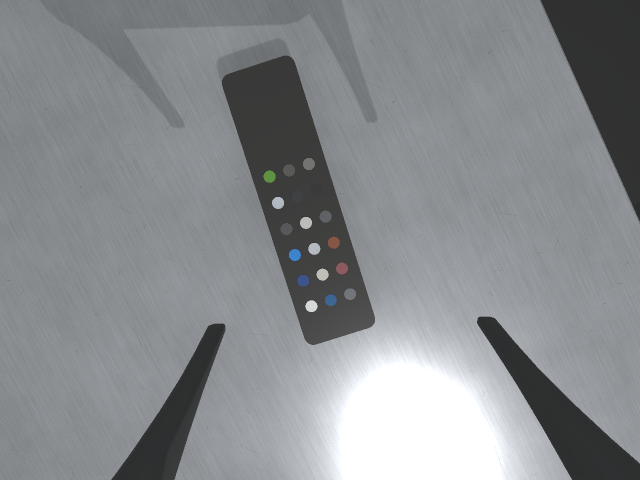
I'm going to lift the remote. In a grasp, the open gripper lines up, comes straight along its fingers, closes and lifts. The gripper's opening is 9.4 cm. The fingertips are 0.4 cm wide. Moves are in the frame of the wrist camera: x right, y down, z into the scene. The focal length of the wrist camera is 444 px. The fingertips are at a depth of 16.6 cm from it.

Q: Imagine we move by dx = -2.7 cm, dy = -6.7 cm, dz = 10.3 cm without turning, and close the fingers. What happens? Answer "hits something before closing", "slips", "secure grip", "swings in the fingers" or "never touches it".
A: secure grip
